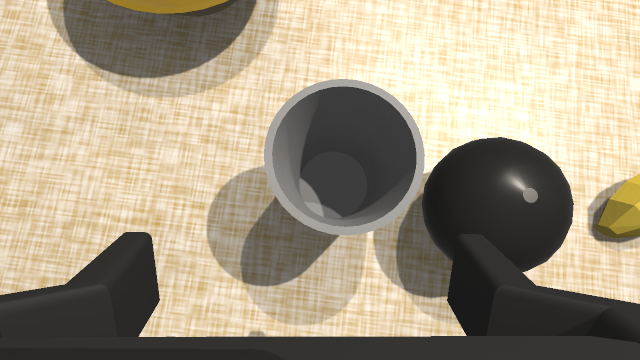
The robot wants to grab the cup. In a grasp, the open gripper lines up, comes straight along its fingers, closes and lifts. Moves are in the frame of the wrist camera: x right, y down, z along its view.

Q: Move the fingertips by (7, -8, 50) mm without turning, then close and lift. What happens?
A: The fingers miss it, and close on air.

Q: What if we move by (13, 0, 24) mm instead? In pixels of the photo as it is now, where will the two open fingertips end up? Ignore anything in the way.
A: (225, 252) and (465, 254)

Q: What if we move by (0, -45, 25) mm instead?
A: (187, 115) and (426, 119)

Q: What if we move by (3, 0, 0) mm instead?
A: (165, 269) and (460, 270)
